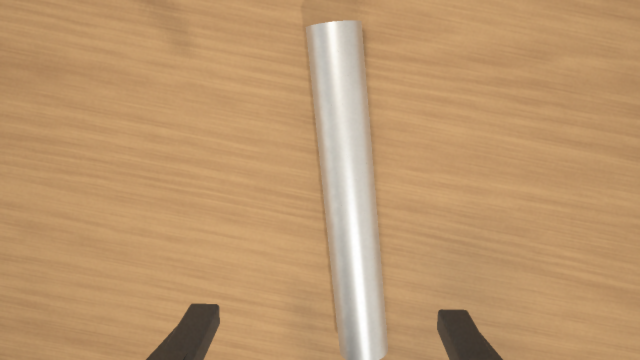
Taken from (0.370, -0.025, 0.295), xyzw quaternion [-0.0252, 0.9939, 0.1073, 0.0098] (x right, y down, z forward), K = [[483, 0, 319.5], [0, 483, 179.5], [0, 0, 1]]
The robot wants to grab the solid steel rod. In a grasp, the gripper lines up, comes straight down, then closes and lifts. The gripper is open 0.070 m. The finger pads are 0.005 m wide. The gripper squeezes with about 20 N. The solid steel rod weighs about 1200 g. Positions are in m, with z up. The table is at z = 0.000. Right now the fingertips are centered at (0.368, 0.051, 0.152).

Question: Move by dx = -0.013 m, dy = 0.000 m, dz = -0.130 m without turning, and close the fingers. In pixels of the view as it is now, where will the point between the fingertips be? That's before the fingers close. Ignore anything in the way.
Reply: (352, 209)

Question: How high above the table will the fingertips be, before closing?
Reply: 0.022 m

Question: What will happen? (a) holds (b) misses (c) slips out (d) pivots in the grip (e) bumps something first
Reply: c

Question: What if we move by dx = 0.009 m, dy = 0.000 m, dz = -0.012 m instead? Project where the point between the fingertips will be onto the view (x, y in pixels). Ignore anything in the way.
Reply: (302, 299)

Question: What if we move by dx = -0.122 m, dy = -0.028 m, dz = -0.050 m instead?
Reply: (631, 210)

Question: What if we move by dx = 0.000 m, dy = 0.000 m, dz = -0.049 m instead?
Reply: (328, 260)

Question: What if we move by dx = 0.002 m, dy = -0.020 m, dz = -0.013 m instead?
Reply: (324, 244)

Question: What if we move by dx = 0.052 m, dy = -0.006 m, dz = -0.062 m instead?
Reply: (213, 230)

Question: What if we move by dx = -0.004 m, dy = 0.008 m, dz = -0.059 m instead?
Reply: (336, 269)
